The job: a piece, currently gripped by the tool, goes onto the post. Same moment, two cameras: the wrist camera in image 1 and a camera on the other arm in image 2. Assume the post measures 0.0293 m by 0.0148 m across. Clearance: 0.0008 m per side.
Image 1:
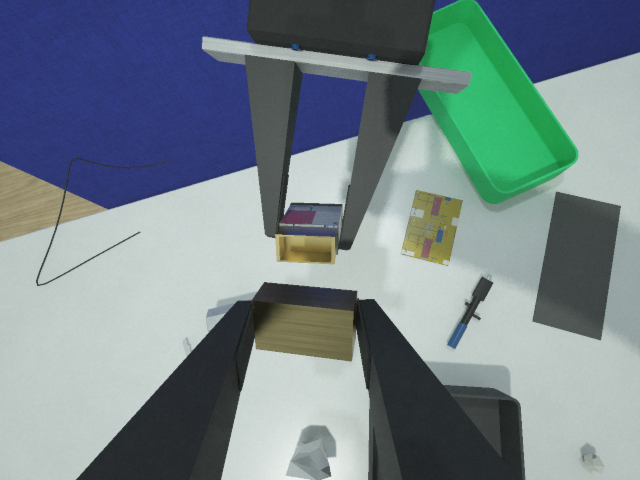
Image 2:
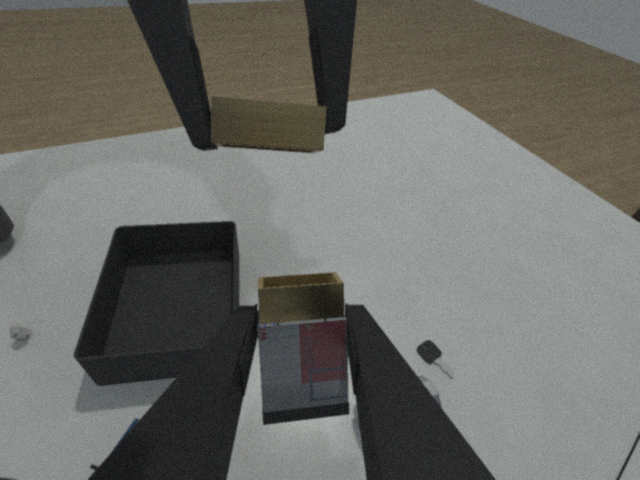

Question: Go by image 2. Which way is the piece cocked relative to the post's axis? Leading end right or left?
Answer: left
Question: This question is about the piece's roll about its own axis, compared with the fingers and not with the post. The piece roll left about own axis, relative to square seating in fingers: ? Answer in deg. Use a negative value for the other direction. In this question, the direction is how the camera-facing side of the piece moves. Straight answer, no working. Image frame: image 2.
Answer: 0
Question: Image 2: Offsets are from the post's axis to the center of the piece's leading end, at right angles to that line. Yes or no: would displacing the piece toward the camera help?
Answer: Yes
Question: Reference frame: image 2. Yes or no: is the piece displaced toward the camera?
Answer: No
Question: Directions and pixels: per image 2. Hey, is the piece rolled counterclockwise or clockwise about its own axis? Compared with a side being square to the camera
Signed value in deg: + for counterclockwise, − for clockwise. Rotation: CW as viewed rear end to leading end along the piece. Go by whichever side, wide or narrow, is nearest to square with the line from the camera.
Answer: +1
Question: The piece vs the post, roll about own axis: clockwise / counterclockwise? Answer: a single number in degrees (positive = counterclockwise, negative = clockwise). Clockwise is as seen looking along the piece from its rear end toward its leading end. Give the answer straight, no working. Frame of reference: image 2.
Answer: 0
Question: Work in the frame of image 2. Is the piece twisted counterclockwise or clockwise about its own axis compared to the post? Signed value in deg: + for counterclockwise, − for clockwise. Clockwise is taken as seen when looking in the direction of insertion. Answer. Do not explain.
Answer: 0
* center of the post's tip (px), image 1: (305, 249)
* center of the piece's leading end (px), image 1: (310, 309)
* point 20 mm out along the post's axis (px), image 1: (298, 268)
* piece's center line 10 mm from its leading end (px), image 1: (304, 325)
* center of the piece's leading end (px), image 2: (268, 148)
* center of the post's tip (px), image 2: (299, 279)
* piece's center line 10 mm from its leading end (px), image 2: (269, 118)
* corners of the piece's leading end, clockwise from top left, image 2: (210, 142), (323, 150), (314, 153), (218, 146)
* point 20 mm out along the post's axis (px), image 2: (297, 224)
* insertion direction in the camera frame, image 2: [0.03, 0.98, 0.18]
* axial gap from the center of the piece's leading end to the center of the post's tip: 46.1 mm
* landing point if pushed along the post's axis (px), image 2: (274, 278)
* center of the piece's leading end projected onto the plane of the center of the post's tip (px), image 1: (322, 257)
